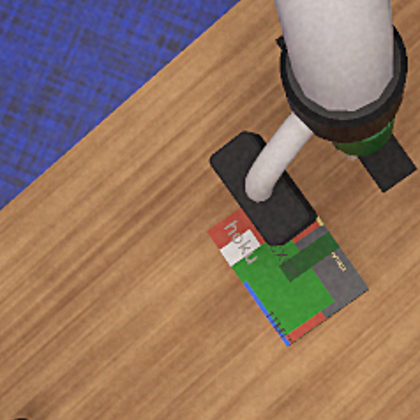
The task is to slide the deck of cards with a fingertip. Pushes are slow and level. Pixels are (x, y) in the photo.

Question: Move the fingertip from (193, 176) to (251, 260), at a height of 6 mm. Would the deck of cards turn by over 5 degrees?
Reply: Yes.
